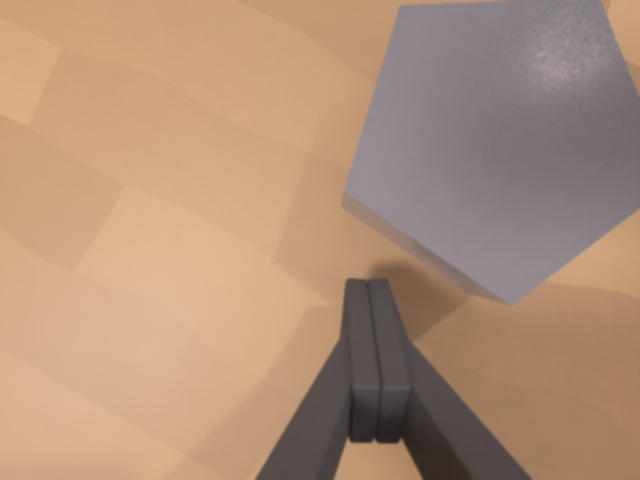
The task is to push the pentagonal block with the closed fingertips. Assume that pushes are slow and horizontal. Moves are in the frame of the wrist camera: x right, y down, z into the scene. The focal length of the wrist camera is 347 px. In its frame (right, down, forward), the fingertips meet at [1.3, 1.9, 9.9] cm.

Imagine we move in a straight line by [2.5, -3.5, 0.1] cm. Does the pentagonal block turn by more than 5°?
No

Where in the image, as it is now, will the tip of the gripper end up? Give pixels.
[452, 182]
